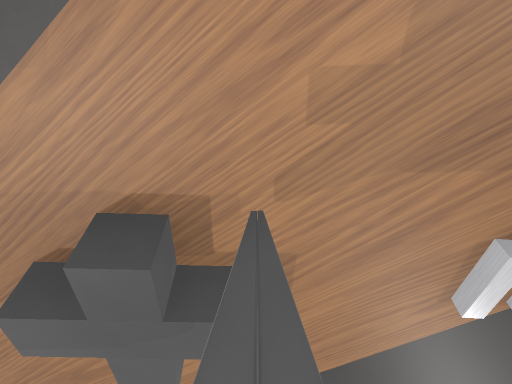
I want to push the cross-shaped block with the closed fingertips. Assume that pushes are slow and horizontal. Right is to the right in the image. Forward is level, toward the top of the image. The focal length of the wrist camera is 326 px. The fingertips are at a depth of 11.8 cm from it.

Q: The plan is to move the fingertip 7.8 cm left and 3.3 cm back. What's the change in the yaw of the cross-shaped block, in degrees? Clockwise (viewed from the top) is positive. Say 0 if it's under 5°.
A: -45

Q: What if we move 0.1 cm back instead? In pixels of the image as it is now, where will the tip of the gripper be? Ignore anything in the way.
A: (257, 222)

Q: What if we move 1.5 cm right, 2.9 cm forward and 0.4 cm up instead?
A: (309, 157)

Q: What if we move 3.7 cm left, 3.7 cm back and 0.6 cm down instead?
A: (174, 274)
